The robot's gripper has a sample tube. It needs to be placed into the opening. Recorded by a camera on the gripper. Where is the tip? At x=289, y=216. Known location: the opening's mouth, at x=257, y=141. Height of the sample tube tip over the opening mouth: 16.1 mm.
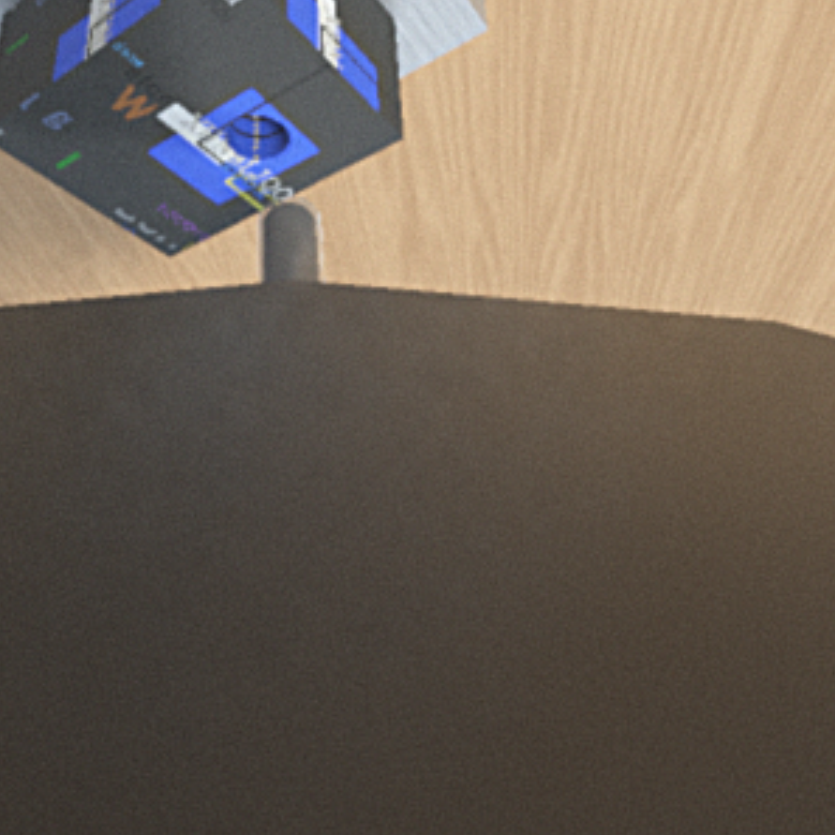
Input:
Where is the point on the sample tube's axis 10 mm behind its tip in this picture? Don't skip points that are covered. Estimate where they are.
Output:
x=290, y=262

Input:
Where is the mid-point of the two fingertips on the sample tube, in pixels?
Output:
x=296, y=449

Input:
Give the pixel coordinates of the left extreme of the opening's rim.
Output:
x=225, y=140

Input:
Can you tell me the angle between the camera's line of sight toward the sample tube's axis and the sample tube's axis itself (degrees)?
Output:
46

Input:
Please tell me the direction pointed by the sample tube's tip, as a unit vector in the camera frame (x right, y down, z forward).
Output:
[-0.04, -0.85, 0.52]

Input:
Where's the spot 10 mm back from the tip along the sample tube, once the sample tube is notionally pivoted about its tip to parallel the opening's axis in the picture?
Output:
x=289, y=266

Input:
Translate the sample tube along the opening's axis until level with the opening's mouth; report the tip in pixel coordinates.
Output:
x=289, y=140

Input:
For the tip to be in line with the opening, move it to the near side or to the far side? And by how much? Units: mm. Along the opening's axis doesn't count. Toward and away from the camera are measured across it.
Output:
0 mm

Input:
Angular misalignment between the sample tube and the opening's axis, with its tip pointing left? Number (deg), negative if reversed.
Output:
1

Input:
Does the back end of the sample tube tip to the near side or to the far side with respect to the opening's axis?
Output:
Near side

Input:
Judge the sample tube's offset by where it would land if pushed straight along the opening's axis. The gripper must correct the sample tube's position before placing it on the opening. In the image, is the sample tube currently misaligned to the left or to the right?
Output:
To the right

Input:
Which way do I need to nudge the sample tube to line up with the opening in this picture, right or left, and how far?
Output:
Left, 5 mm
